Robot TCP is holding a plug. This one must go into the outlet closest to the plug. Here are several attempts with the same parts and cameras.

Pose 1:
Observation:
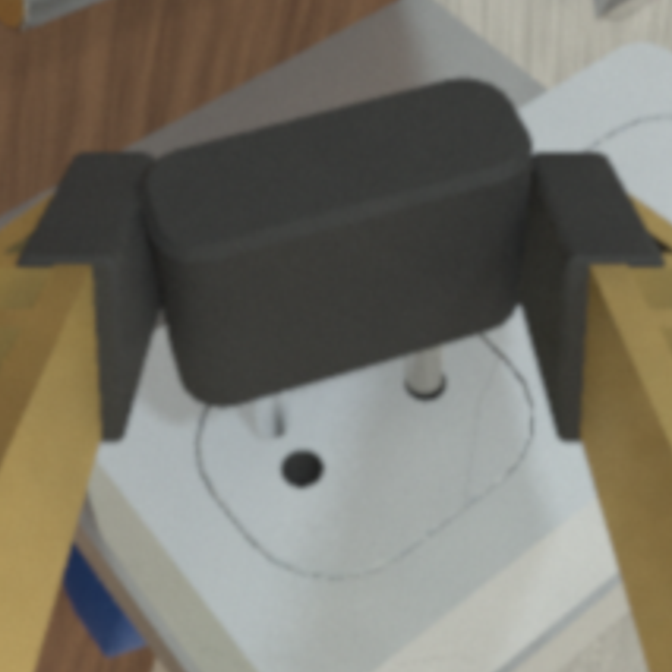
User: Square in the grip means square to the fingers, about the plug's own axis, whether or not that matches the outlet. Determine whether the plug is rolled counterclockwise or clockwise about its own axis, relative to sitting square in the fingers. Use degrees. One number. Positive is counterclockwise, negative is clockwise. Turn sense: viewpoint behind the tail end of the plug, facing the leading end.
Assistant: +18
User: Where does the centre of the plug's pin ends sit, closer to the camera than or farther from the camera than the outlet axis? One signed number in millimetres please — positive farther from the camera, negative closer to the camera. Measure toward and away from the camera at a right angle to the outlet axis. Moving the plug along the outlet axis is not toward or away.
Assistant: +1.9
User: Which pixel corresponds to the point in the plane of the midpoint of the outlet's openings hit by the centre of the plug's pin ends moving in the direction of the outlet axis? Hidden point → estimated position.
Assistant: (350, 411)

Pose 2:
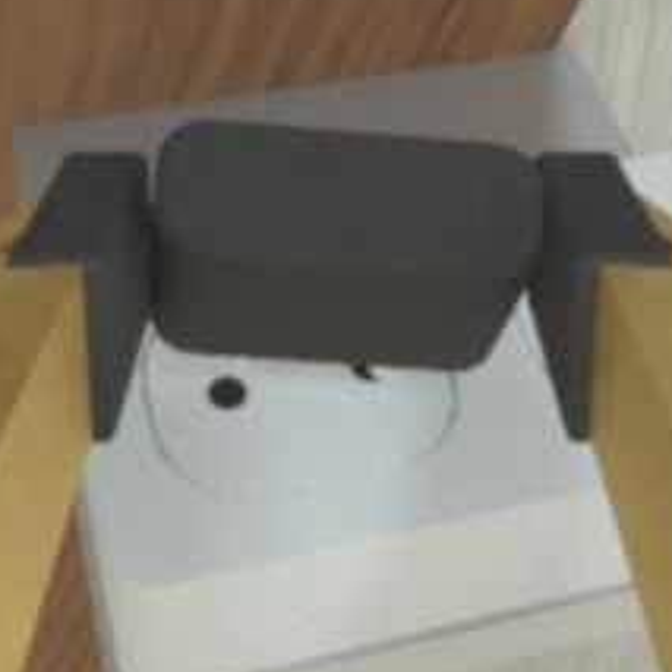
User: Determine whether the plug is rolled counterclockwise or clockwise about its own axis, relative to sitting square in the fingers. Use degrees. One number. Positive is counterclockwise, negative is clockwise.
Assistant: -1
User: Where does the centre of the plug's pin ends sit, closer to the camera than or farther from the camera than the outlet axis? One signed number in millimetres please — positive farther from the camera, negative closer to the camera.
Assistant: -3.6
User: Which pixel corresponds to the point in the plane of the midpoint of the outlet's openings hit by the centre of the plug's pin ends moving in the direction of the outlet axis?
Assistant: (305, 402)

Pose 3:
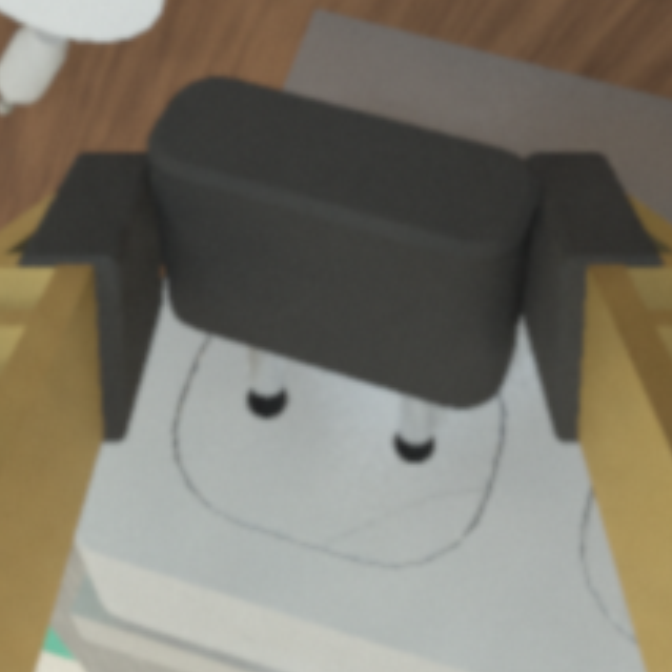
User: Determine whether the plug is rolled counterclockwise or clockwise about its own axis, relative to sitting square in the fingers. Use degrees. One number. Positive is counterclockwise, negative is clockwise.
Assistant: -21
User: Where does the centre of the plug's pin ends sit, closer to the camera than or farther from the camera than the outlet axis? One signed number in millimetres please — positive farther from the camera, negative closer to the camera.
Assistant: -0.3
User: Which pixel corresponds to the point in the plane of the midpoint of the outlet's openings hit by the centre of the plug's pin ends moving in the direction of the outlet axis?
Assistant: (339, 423)

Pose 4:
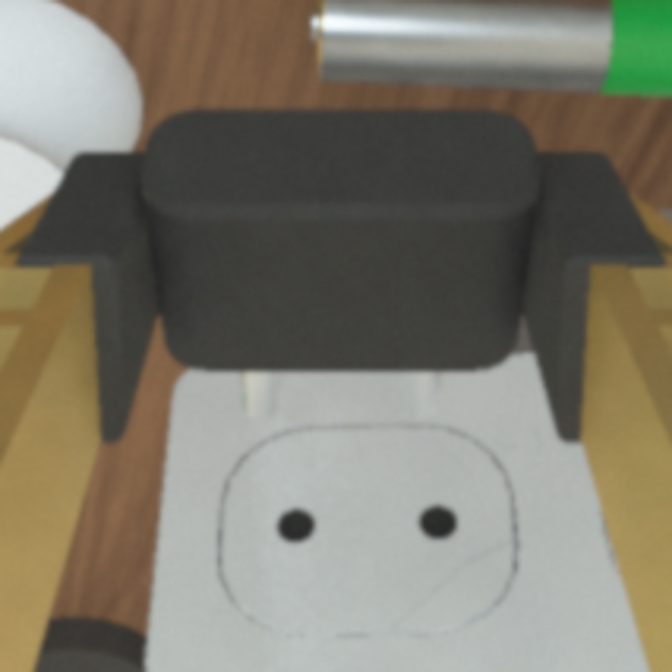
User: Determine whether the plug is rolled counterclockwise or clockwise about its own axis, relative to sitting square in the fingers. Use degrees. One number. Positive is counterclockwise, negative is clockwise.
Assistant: 0
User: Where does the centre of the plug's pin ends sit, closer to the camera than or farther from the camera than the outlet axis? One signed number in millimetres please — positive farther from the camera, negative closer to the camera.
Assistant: -0.7
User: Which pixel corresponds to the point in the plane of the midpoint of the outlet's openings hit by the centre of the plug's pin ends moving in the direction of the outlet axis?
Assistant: (350, 529)

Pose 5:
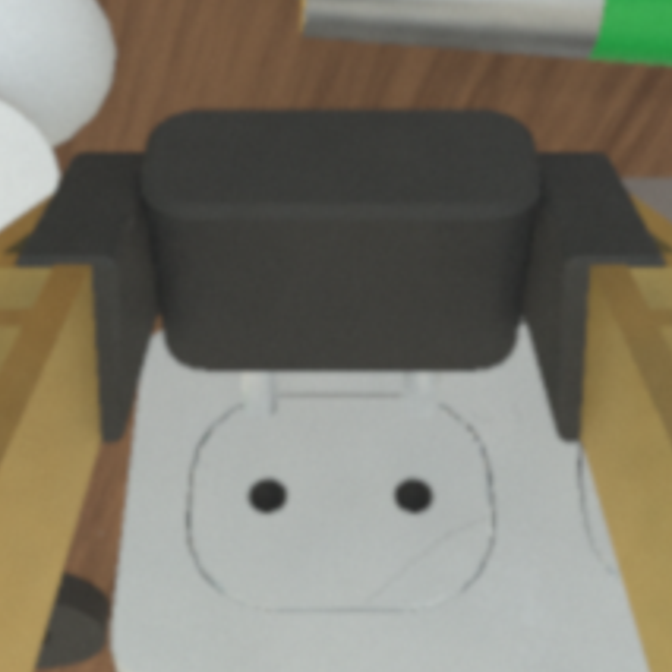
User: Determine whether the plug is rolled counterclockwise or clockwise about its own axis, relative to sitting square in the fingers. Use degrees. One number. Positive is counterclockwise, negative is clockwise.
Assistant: 0
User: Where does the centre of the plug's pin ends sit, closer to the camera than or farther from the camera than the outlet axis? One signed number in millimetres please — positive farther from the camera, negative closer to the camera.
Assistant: 0.0
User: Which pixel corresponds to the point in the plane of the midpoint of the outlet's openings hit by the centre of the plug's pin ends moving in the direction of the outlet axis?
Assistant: (340, 495)

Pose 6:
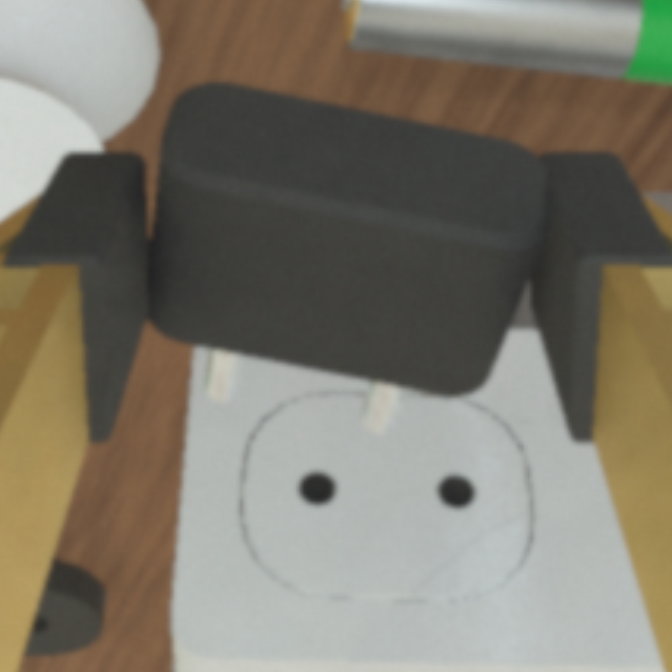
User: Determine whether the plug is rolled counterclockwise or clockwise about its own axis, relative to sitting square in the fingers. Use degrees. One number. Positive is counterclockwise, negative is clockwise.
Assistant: -7
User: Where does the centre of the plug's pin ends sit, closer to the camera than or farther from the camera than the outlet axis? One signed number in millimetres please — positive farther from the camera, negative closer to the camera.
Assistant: -6.2
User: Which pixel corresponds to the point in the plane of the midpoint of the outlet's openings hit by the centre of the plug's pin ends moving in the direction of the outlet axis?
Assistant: (295, 523)

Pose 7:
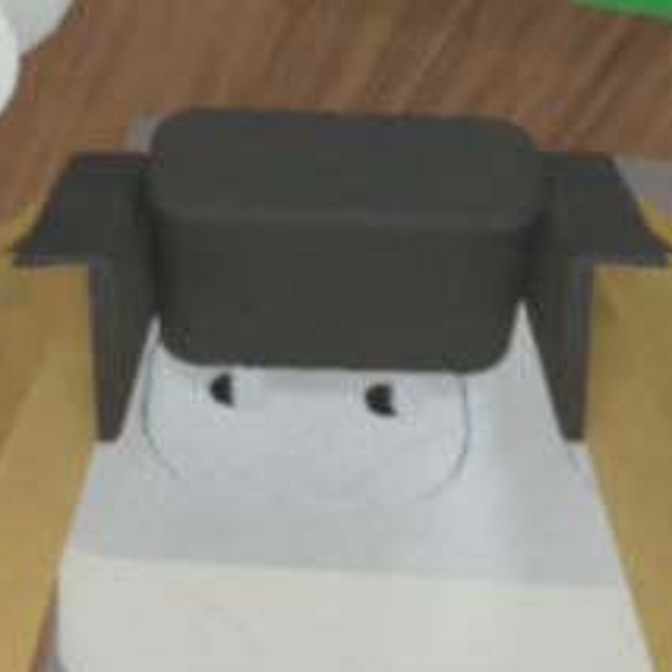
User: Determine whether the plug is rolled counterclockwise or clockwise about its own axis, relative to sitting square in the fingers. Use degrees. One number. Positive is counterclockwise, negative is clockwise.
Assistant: 0
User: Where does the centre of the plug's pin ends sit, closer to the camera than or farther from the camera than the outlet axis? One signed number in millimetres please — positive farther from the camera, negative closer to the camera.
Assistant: -1.8
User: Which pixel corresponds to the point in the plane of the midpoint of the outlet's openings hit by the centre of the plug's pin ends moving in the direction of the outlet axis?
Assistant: (326, 410)

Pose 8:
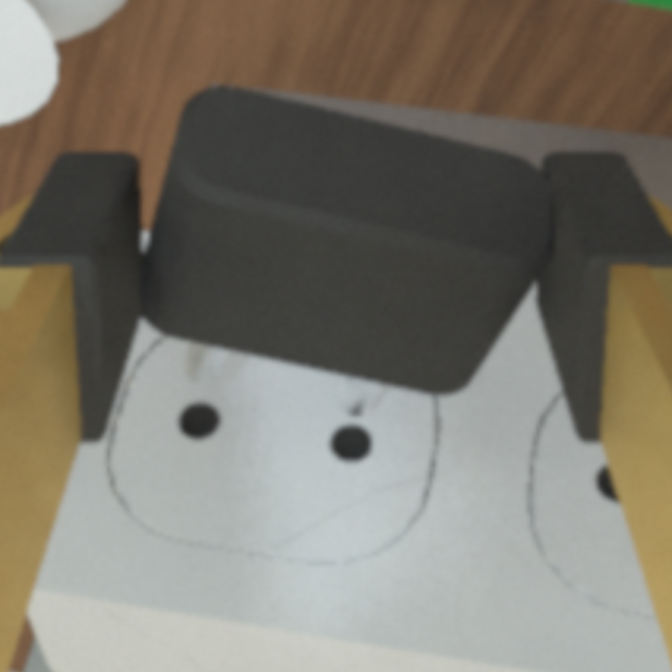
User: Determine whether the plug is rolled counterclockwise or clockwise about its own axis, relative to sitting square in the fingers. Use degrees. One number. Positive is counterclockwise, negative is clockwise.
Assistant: -6
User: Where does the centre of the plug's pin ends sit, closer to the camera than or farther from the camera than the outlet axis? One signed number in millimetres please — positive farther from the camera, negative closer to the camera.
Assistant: +3.0
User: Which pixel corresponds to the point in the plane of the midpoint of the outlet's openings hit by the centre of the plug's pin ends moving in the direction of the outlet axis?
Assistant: (279, 409)
